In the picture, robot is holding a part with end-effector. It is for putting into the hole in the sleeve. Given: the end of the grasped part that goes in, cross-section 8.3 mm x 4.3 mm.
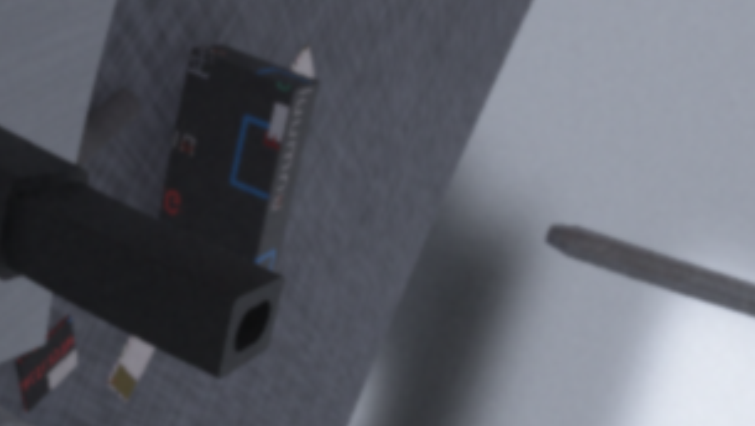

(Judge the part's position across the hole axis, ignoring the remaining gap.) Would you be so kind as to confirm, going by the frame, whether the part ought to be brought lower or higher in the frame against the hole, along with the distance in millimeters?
Lower, 27 mm
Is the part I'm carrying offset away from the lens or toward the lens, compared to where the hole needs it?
It's offset away from the lens.
